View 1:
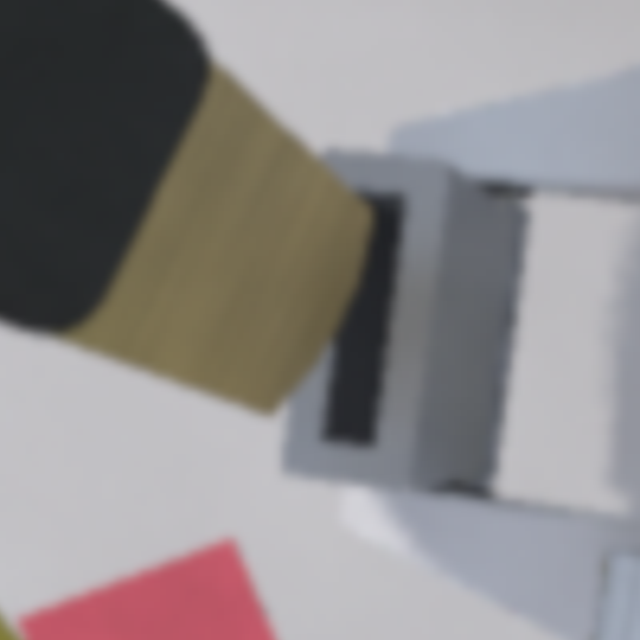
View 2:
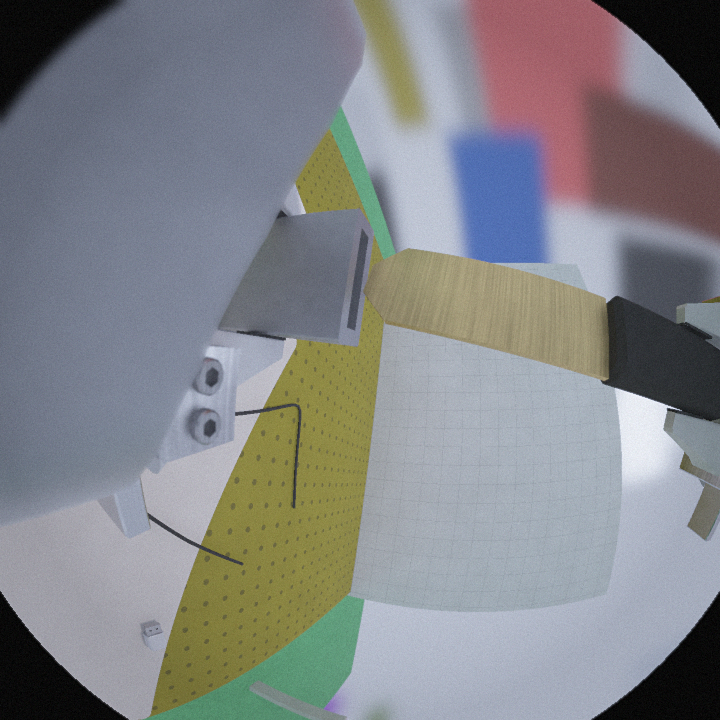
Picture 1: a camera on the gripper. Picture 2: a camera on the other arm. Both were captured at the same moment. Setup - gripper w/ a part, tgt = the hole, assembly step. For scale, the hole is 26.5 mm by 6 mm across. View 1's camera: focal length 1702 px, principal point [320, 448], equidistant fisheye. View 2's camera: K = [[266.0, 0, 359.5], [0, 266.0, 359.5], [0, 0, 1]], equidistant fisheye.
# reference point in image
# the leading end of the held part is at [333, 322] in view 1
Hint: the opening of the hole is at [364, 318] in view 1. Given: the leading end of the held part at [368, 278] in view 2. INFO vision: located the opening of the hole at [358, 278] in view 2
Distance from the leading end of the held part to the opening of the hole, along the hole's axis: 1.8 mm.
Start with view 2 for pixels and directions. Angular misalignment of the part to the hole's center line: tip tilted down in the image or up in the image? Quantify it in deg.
up, 5°
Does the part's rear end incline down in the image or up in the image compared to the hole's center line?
down
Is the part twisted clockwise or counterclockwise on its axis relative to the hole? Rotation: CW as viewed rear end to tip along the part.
clockwise
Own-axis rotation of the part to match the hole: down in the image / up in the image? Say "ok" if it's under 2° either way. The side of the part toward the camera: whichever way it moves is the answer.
down
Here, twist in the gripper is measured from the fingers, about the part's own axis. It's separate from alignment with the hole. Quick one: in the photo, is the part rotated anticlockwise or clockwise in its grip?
It's rotated clockwise in its grip.
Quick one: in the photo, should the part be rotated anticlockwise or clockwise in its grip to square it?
It should be rotated anticlockwise in its grip.
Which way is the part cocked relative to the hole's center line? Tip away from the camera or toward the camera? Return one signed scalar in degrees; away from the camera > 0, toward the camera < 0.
2
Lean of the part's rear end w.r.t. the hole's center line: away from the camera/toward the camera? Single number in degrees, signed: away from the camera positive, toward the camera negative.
-2
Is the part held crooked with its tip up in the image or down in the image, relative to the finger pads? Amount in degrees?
up, 2°
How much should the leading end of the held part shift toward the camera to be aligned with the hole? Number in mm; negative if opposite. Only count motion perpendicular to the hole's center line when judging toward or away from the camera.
2.9
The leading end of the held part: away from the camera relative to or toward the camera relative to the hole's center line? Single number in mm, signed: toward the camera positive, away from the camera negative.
-2.9
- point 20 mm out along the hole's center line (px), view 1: [308, 304]
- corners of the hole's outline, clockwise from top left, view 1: [352, 188], [408, 194], [375, 449], [320, 441]
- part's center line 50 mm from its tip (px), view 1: [164, 216]
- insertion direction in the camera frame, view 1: [0.28, -0.01, 0.96]
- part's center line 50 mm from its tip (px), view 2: [558, 320]
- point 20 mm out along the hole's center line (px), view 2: [437, 283]
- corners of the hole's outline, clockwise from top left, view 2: [361, 227], [368, 237], [355, 330], [346, 327]
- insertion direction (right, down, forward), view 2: [-0.94, -0.14, 0.32]
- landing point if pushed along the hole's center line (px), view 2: [362, 278]
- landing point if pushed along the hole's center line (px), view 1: [337, 323]
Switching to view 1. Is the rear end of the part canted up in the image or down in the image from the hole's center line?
up
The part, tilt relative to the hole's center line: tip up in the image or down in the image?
down
